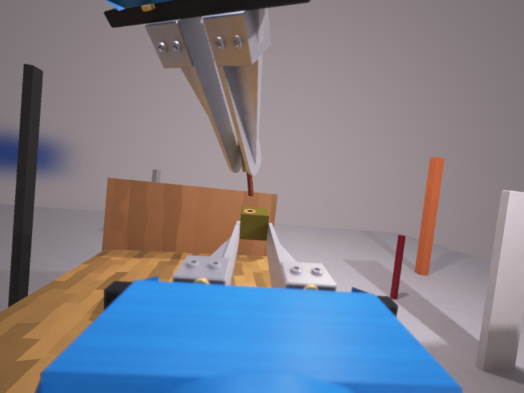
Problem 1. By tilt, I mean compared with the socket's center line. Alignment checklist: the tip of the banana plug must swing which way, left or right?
left

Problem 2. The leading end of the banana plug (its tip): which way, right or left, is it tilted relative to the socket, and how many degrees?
Right, 9°

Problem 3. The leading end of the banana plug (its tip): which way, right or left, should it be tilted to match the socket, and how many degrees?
Left, 9°
